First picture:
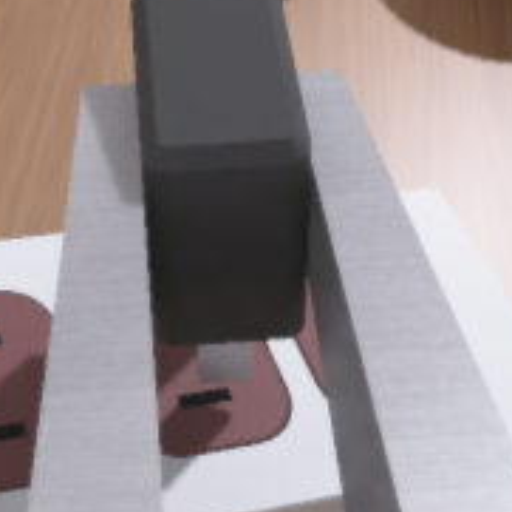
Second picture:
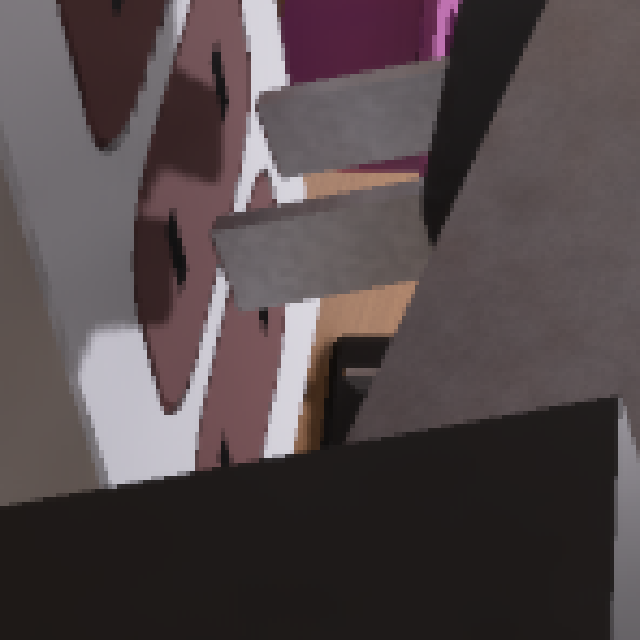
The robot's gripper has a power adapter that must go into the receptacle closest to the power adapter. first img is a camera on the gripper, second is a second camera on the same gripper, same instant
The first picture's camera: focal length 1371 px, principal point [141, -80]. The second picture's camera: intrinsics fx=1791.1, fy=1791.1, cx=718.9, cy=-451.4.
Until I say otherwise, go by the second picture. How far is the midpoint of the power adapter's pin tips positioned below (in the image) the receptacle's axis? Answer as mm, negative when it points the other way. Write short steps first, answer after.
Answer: Tip at [245, 197], receptacle at [199, 162]
Gap along the axis ≈ 2.5 mm
Pushed straight in, it lands at [208, 197]
Its miss has a component of 35.2 px toward the bottom of the picture
Scale that way ≈ 16.34 px/mm
Offset = 35.2 / 16.34 = 2.2 mm
So: 2.2
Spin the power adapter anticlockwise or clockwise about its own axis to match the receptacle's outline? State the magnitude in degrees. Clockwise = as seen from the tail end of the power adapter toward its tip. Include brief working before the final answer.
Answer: Across its tip, its midline runs from [232, 158] to [259, 236]
Matched to the receptacle, that would run from [229, 168] to [261, 225]
So it's rolled about 16° clockwise
So: Anticlockwise, 16°
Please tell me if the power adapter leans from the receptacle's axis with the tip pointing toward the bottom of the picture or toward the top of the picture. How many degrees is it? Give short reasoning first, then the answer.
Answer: Tip at [245, 197]
10 mm back along its center line: [393, 170]
If it were straight, that would be at [398, 198]
The difference has a component of 28.2 px toward the top of the picture
At about 16.13 px/mm, that's 28.2 / 16.13 = 1.7 mm
Its tail end leans asin(1.7 / 10) = 10° that way, so its tip points toward the bottom of the picture
So: Down, 10°
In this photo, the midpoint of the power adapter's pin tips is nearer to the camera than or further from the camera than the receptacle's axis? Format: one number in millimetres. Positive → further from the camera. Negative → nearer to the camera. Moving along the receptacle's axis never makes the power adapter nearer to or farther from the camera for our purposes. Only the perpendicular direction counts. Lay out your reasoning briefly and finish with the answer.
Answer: The second picture: tip at [245, 197], receptacle at [199, 162]
The first picture: tip at [220, 334], receptacle at [186, 354]
Let g be the gap along the axis, d the offset away from the second picture's camera, and s the offset downward in the second picture
s ≈ 2.2 mm
In the second picture it looks 3.2 mm out along the axis: 0.97 g + 0.23 d = 3.2
In the first picture it looks 3.5 mm out along the axis: 0.65 g + 0.71 d - 0.26 s = 3.5
Solving: g = 2.5 mm, d = 3.5 mm
So: 3.5
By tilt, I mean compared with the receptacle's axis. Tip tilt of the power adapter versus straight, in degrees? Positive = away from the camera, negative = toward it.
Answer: +8°
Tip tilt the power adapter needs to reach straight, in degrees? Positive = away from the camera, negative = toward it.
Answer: -8°
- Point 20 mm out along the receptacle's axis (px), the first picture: [221, 241]
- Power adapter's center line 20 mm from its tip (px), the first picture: [218, 220]
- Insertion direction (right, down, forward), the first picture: [-0.18, 0.82, 0.55]
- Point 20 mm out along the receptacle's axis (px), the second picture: [510, 164]
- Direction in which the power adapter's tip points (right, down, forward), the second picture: [-0.98, 0.20, 0.04]
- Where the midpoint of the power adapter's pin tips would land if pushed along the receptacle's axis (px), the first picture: [216, 347]
